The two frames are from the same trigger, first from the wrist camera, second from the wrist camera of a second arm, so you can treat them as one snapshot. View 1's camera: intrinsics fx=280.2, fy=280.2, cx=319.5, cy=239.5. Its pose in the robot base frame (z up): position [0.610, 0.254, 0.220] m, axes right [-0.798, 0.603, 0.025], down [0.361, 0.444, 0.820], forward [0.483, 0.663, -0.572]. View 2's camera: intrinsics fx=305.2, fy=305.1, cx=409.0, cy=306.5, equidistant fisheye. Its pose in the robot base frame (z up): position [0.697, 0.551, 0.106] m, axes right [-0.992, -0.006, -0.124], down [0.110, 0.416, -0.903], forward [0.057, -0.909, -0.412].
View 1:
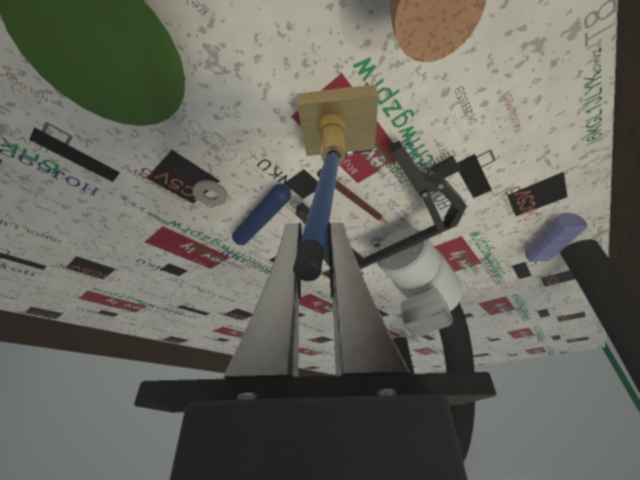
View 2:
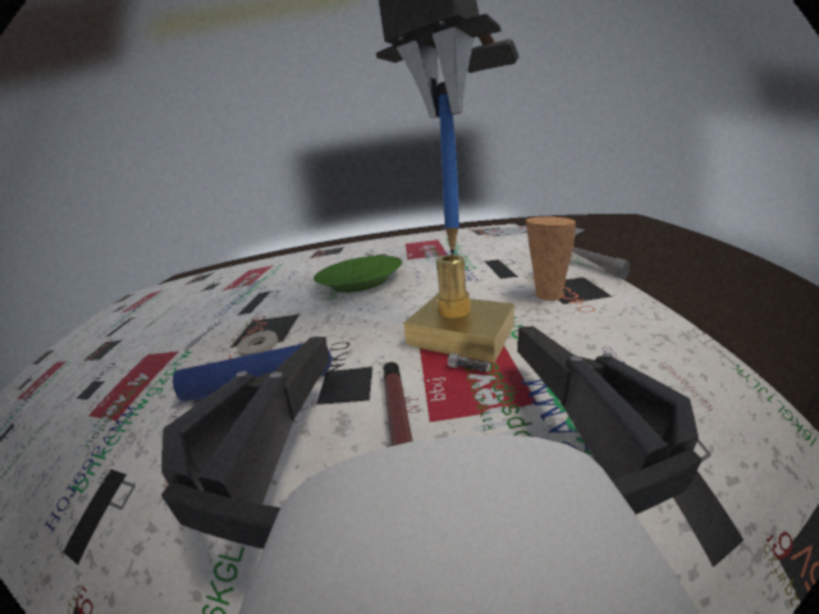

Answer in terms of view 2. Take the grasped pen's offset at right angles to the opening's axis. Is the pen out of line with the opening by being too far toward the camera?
No
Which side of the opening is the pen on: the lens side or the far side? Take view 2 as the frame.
the far side
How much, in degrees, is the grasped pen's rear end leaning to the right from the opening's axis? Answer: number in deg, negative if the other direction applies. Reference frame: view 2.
4
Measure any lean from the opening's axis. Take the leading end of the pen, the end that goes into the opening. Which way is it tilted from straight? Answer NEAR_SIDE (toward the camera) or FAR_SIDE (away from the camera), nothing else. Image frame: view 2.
NEAR_SIDE
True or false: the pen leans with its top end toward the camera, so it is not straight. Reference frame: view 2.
False
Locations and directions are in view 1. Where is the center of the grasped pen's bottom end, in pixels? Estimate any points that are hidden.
(333, 152)
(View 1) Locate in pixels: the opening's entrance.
(333, 156)
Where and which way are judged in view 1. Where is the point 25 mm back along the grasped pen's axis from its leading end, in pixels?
(330, 164)
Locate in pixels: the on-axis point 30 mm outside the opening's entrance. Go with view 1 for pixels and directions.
(335, 185)
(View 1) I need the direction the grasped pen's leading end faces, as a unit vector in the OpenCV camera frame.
[0.11, -0.57, 0.81]
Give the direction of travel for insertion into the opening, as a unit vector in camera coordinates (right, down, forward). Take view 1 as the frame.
[-0.02, -0.82, 0.57]
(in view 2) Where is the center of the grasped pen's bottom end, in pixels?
(452, 256)
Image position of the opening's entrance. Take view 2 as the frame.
(449, 258)
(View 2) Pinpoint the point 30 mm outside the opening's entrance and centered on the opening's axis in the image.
(445, 210)
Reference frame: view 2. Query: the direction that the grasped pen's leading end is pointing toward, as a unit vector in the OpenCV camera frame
[0.01, 1.00, 0.07]
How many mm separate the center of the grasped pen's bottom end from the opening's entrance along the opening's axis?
0 mm
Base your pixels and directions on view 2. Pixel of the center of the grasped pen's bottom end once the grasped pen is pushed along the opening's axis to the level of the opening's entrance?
(452, 257)
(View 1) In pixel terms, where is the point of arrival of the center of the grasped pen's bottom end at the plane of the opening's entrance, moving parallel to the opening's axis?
(333, 152)
